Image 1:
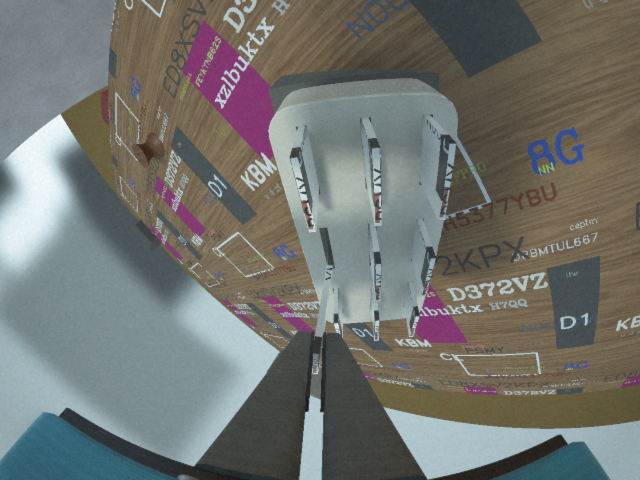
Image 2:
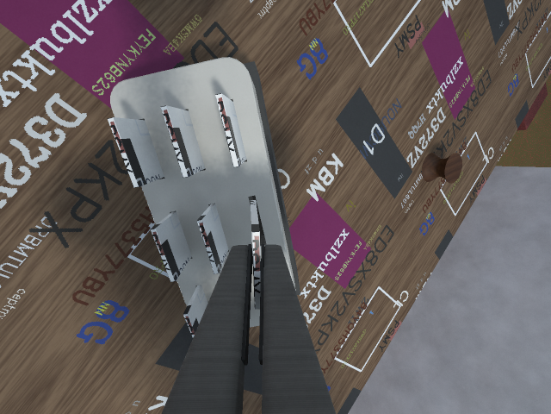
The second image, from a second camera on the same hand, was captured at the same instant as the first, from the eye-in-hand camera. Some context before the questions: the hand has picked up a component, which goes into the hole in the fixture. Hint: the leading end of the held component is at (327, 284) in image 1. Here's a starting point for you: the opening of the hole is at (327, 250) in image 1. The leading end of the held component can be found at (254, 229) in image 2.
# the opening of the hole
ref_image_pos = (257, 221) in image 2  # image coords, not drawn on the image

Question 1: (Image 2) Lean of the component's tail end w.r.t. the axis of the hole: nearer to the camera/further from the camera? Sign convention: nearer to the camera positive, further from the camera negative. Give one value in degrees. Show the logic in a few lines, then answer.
Leading end at (254, 229)
30 mm back along its center line: (256, 268)
If it were straight, that would be at (245, 271)
The difference has a component of 4.0 px nearer to the camera
At about 3.12 px/mm, that's 4.0 / 3.12 = 1.3 mm
Its tail end leans asin(1.3 / 30) = 2° that way, so its leading end points further from the camera
Answer: 2
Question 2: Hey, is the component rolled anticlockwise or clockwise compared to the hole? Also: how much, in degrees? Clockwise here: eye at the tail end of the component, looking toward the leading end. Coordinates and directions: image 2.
clockwise, 11°
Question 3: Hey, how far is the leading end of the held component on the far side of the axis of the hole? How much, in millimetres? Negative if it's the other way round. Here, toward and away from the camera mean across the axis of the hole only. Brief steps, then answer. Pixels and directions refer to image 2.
Image 2: leading end at (254, 229), hole at (257, 221)
Image 1: leading end at (327, 284), hole at (327, 250)
Let g be the gap along the axis, d the offset away from image 2's camera, and s the offset to the right in image 2
s ≈ -0.9 mm
In image 2 it looks 3.2 mm out along the axis: 0.37 g + 0.93 d + 0.01 s = 3.2
In image 1 it looks 13.1 mm out along the axis: 0.74 g - 0.66 d - 0.17 s = 13.1
Solving: g = 15.2 mm, d = -2.6 mm
Answer: -2.6
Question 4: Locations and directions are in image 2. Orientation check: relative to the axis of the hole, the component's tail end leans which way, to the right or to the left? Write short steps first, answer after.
Leading end at (254, 229)
30 mm back along its center line: (256, 268)
If it were straight, that would be at (245, 271)
The difference has a component of 10.7 px to the right
At about 3.58 px/mm, that's 10.7 / 3.58 = 3.0 mm
Its tail end leans asin(3.0 / 30) = 6° that way, so its leading end points to the left
Answer: right
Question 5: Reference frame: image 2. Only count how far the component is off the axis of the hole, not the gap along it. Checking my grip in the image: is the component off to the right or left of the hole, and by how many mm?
Left, 0.9 mm
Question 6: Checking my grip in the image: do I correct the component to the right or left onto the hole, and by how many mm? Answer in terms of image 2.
Right, 0.9 mm
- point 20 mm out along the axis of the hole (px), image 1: (327, 290)
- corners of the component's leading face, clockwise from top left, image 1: (326, 264), (332, 265), (328, 300), (323, 299)
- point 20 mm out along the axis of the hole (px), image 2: (254, 240)
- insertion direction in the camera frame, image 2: [-0.01, -0.30, 0.95]
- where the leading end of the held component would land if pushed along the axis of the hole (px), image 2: (256, 216)
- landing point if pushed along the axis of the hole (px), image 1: (328, 254)
